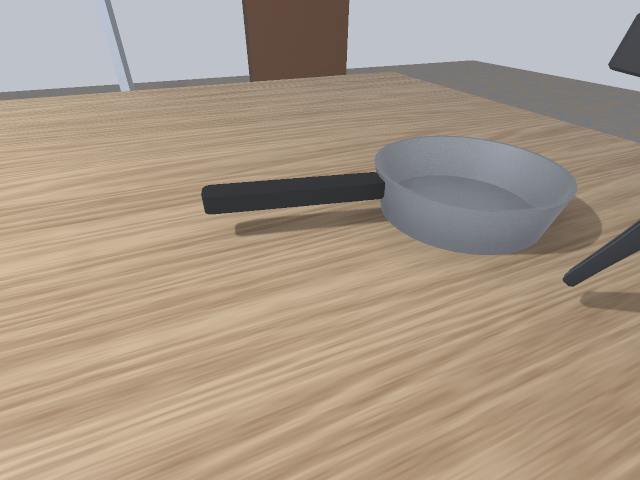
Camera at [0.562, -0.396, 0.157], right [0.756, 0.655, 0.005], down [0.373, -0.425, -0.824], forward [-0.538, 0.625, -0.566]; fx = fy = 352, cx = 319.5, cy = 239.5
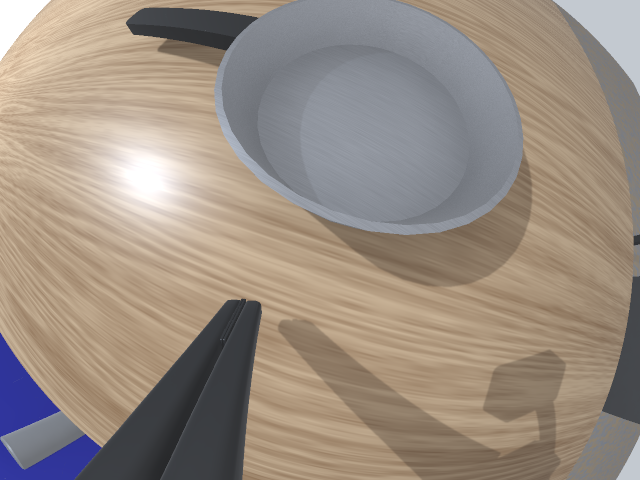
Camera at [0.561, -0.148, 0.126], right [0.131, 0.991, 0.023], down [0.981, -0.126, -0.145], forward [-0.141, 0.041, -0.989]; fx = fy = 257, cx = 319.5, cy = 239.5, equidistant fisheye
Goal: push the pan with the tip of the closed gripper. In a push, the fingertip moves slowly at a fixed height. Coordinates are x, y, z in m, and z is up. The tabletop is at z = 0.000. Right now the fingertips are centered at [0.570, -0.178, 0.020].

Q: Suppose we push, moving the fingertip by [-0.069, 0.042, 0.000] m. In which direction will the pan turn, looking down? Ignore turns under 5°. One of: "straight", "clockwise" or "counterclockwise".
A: straight

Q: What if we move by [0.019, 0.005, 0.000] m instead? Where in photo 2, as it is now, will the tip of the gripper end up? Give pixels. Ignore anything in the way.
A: [262, 348]

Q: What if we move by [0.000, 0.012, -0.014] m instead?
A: [276, 300]

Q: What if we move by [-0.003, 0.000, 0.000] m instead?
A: [243, 299]

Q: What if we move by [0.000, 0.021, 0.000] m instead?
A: [294, 300]

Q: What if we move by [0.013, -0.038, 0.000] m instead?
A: [172, 337]

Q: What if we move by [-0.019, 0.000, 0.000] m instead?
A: [238, 261]
